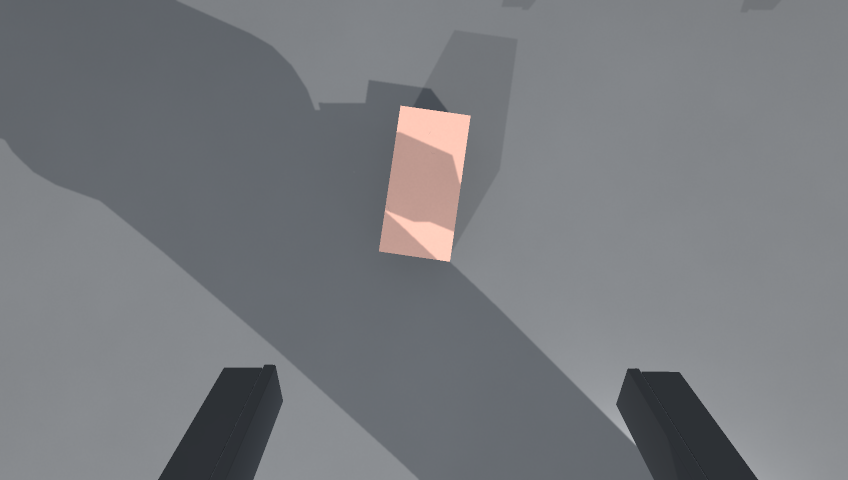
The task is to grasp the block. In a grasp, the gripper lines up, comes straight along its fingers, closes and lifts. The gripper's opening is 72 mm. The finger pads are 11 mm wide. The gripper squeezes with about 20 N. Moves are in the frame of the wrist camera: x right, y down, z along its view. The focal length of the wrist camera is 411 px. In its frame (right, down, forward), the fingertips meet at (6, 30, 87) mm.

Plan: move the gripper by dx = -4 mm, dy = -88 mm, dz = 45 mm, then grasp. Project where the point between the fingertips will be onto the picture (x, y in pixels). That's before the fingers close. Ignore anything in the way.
(428, 62)

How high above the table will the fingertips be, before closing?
28 mm

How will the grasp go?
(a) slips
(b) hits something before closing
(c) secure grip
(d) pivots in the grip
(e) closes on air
e

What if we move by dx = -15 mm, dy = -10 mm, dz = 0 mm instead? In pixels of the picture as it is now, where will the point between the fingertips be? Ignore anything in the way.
(379, 337)

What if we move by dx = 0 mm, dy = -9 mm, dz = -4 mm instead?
(451, 347)
